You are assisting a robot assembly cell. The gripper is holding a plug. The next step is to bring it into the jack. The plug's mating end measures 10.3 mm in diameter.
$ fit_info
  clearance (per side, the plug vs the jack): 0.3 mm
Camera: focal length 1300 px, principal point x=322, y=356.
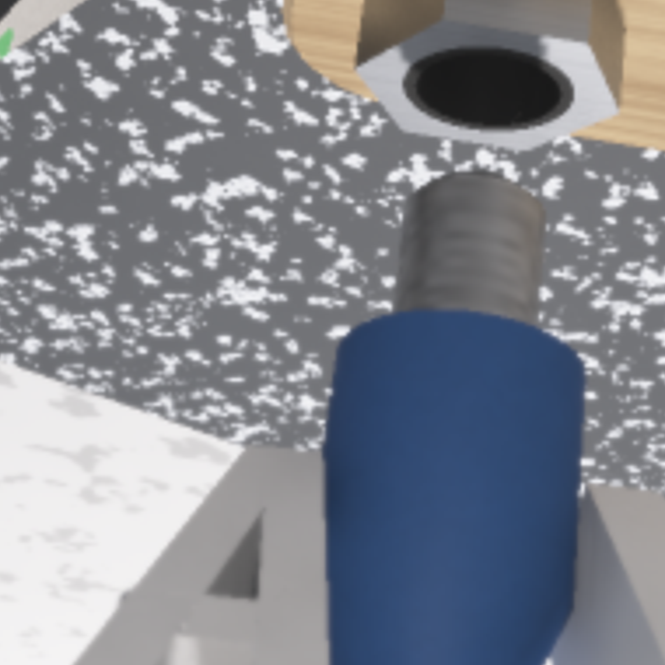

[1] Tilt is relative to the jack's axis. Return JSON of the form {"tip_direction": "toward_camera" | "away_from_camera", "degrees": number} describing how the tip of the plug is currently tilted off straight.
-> {"tip_direction": "away_from_camera", "degrees": 9.3}
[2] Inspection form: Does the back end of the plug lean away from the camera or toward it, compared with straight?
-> The back end leans 9.3° toward the camera.
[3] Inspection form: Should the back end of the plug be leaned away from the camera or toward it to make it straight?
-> The back end should be leaned 9.3° away from the camera.
